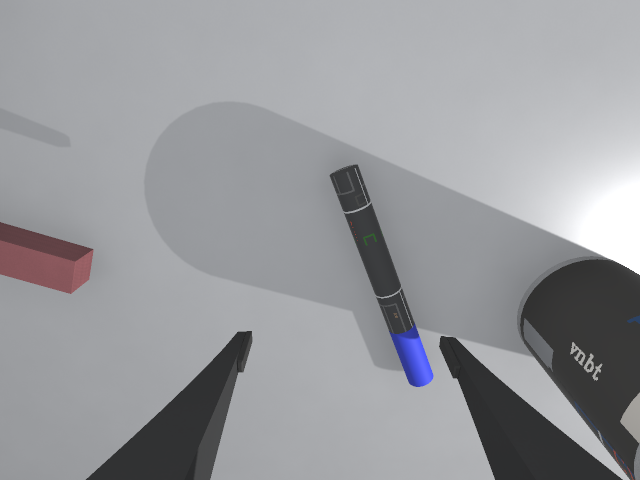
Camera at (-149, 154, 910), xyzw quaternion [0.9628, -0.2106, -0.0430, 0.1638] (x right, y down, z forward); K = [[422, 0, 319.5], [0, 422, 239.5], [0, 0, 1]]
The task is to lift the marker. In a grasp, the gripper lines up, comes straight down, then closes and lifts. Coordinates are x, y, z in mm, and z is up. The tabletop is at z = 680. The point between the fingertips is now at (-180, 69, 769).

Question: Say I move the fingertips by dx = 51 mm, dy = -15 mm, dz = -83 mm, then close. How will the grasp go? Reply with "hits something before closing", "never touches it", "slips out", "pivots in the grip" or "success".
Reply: hits something before closing
